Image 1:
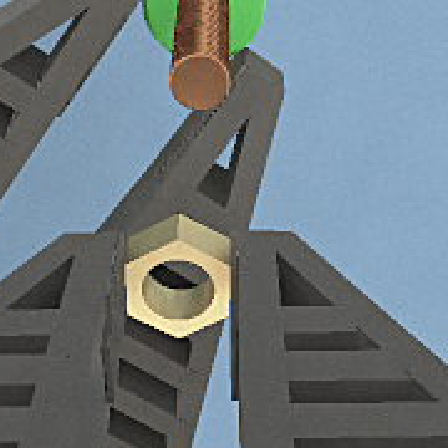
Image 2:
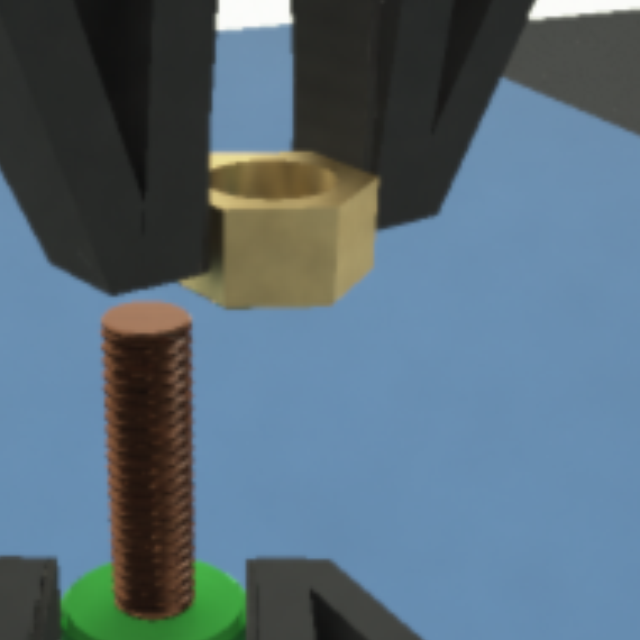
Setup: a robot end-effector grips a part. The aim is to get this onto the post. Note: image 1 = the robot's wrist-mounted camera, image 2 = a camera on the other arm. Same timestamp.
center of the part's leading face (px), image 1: (180, 261)
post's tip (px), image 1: (199, 83)
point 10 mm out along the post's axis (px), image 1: (197, 129)
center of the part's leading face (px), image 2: (268, 276)
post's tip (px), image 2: (146, 316)
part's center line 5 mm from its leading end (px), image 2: (270, 181)
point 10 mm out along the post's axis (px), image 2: (141, 156)
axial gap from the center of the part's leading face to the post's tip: 8 mm
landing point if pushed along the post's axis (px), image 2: (265, 407)
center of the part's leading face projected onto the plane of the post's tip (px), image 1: (182, 221)
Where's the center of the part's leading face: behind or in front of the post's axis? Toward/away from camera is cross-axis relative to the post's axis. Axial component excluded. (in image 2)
in front
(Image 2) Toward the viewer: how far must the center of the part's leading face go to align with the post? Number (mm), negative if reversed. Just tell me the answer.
-14
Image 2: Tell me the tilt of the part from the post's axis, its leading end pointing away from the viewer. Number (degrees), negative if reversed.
0
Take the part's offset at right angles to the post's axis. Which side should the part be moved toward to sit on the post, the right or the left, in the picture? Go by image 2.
left
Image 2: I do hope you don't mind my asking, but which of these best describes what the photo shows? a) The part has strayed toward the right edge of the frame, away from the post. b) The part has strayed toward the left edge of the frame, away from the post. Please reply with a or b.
a
